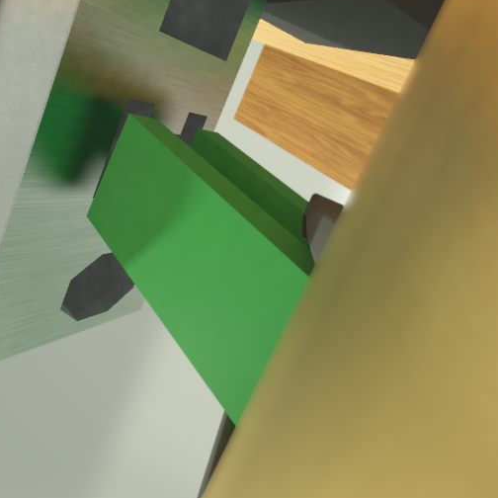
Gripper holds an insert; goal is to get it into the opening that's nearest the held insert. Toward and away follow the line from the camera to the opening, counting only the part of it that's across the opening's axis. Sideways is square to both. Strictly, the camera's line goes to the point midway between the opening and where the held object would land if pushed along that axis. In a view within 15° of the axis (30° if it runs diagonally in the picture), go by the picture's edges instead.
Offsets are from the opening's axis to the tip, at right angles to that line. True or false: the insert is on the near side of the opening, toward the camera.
True
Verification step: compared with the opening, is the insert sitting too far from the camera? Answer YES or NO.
NO
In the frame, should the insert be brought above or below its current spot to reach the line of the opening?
Above
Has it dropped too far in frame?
Yes
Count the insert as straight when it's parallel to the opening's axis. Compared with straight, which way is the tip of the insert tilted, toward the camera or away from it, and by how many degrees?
Away from the camera, 3°
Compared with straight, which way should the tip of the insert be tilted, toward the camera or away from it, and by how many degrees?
Toward the camera, 3°
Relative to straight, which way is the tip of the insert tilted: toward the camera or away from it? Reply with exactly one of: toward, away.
away
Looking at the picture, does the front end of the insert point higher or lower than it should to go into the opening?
higher
